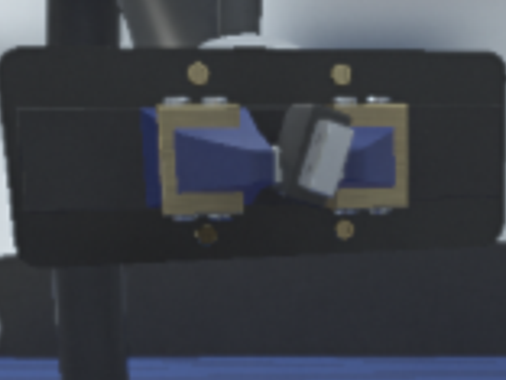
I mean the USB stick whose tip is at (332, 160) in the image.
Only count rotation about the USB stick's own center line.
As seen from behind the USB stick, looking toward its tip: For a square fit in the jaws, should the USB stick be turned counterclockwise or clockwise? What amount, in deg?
Clockwise, 20 degrees
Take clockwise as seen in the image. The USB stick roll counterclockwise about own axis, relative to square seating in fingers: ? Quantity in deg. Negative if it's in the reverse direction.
-20
